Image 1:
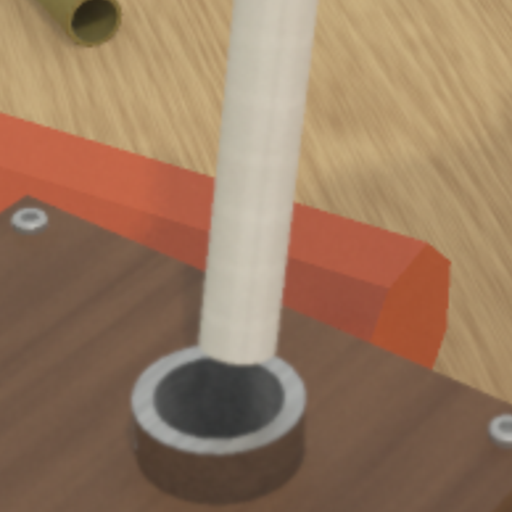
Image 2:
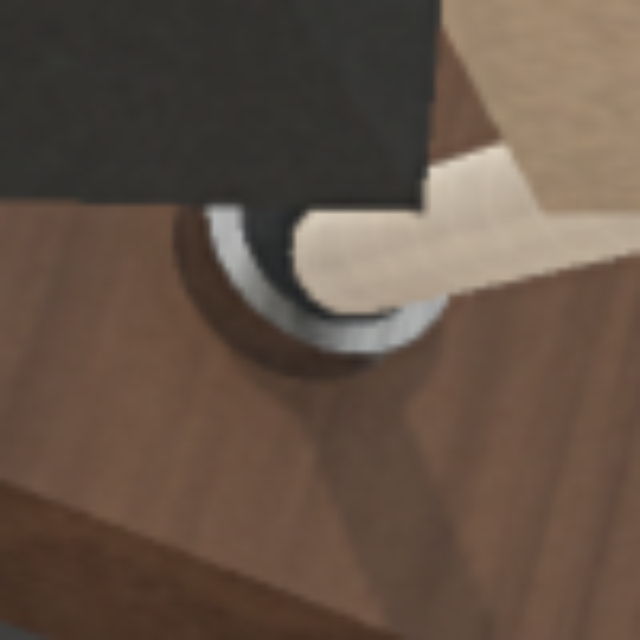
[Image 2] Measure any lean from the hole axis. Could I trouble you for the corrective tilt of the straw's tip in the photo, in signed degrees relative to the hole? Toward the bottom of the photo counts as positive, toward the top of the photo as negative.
+13°
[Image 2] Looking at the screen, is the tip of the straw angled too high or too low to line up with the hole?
Too high
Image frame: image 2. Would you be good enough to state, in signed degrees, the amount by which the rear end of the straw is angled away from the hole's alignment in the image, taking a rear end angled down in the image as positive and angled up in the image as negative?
+13°
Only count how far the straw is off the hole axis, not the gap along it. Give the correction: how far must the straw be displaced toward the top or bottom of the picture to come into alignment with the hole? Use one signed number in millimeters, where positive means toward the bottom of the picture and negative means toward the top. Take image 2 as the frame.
-4.0 mm
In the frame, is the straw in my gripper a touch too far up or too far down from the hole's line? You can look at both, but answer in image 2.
down
